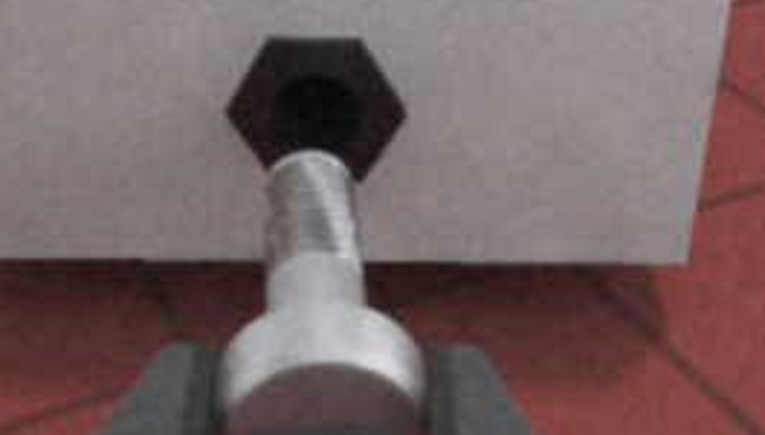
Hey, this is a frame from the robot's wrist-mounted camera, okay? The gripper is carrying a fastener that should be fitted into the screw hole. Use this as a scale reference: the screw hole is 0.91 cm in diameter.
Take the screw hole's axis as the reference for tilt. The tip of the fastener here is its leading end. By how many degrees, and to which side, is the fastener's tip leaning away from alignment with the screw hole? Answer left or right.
5 degrees, left
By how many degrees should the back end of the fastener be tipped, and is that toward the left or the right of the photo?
5°, toward the left.
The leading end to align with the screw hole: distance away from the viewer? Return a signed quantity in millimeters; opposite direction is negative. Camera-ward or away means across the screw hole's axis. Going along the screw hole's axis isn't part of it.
0
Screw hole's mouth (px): [316, 115]
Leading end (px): [309, 187]
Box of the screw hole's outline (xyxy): [269, 74, 362, 155]
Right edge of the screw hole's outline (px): [362, 121]
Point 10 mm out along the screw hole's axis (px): [310, 170]
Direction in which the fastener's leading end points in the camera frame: [-0.13, -0.59, 0.80]
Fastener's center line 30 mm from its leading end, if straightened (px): [285, 416]
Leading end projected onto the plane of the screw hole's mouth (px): [316, 118]
